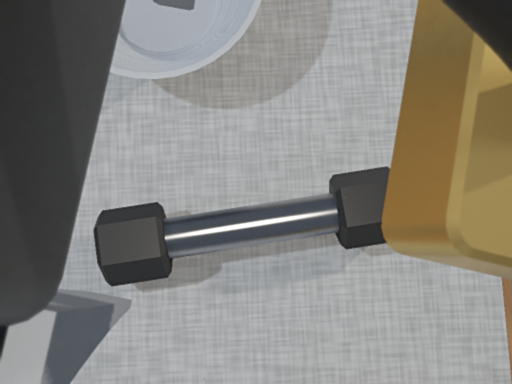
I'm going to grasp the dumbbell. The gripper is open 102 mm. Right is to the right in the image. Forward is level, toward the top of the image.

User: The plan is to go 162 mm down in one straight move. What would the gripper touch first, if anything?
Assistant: Nothing
